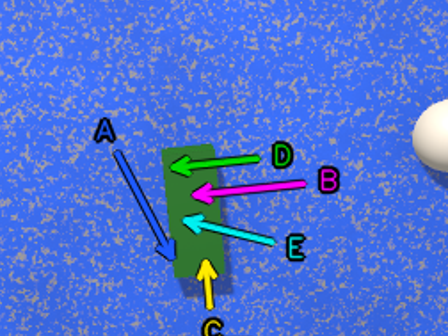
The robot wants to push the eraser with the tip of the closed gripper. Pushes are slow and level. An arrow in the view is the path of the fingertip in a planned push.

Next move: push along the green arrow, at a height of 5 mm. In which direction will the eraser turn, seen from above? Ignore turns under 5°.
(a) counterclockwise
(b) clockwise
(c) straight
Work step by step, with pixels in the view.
The push goes from [257, 158] to [173, 167].
In the view, it goes mostly left.
The center of mass is at [193, 210].
The push's line passes above the center of mass.
Pushing left, above the center of mass, turns it counterclockwise.
Answer: a
